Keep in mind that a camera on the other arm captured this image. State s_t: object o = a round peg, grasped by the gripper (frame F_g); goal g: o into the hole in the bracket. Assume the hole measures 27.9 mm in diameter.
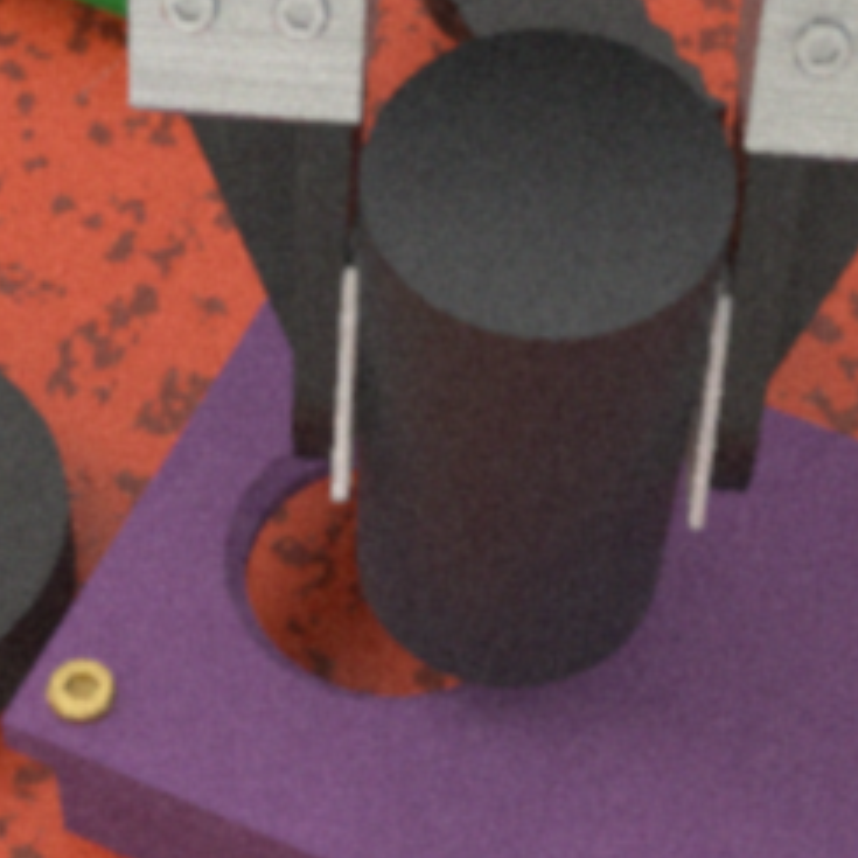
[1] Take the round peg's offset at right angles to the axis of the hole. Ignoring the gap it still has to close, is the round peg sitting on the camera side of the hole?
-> Yes
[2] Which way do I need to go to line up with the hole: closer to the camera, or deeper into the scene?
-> Deeper into the scene.
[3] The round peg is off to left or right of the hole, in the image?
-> Right
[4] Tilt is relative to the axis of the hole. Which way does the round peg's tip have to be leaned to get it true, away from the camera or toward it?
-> Toward
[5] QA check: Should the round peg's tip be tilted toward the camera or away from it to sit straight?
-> The tip should be tilted 4.7° toward the camera.
